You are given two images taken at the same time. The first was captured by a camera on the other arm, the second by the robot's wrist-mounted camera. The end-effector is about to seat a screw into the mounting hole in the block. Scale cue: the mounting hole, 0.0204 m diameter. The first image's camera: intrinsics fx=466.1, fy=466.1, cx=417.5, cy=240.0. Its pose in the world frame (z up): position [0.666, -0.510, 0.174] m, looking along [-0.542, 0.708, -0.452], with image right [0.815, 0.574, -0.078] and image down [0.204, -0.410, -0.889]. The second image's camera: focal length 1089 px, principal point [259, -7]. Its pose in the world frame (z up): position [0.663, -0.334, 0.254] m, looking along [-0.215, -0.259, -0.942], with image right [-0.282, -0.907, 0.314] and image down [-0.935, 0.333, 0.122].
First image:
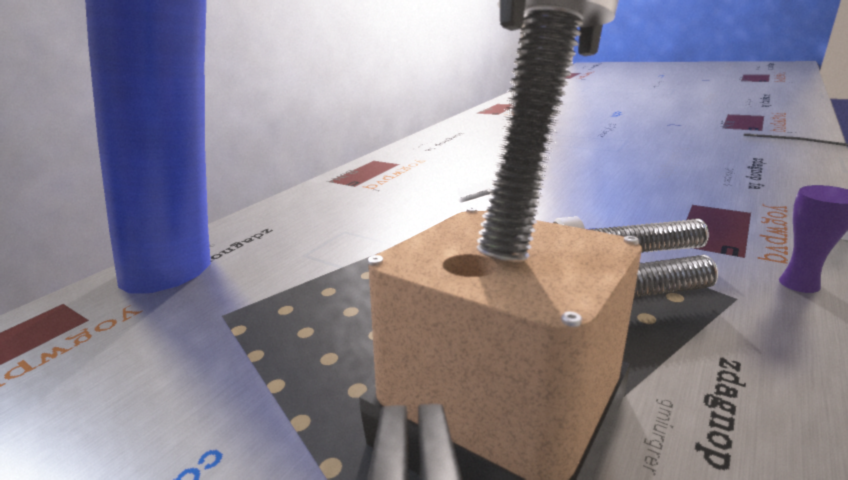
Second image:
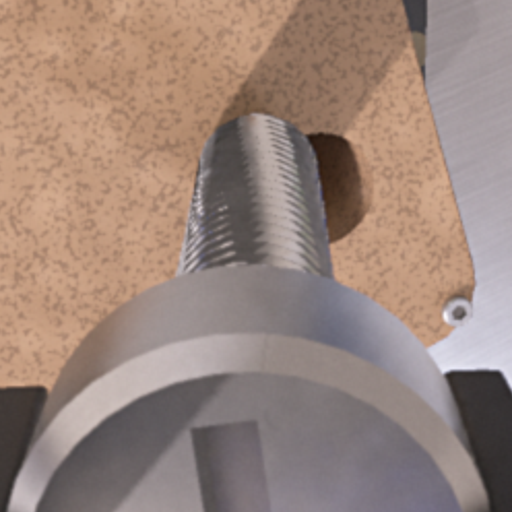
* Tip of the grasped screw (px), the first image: [501, 254]
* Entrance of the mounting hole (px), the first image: [469, 265]
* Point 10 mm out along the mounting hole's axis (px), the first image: [470, 240]
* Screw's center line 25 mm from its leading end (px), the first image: [516, 188]
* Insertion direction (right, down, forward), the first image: [0.01, 0.93, 0.37]
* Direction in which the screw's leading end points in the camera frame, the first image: [-0.16, 0.96, 0.25]
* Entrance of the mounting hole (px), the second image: [317, 190]
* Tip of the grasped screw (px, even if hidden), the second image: [257, 169]
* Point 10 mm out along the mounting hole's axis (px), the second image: [333, 210]
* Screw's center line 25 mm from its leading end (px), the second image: [256, 224]
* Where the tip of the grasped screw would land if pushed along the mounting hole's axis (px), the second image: [253, 163]
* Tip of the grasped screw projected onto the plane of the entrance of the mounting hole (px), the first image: [501, 261]
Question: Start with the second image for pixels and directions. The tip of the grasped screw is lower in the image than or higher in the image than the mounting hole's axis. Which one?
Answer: Higher
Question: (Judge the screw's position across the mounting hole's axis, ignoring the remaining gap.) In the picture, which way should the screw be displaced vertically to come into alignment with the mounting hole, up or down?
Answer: Down
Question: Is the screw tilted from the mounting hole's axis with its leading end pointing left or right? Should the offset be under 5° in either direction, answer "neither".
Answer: Right
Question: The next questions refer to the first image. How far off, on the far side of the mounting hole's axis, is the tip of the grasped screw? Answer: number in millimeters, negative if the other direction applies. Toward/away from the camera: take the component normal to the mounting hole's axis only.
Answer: 4.3
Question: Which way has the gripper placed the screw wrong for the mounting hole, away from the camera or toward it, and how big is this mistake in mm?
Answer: Away from the camera, 4.3 mm.
